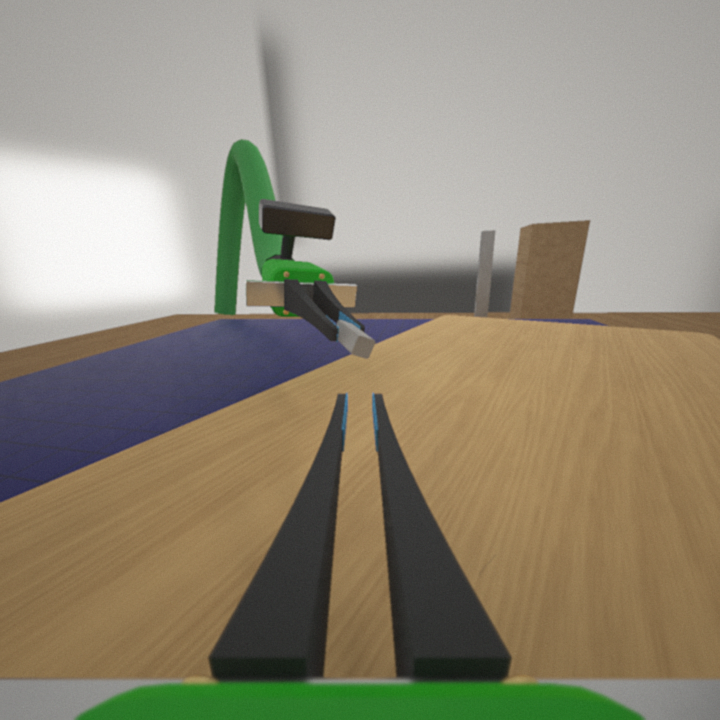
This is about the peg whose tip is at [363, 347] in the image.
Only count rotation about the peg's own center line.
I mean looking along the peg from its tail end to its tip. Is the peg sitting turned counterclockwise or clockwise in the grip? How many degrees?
counterclockwise, 19°

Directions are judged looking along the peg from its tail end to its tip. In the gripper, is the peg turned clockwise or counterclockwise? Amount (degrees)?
counterclockwise, 19°

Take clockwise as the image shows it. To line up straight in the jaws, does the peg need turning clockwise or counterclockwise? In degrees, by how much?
counterclockwise, 19°
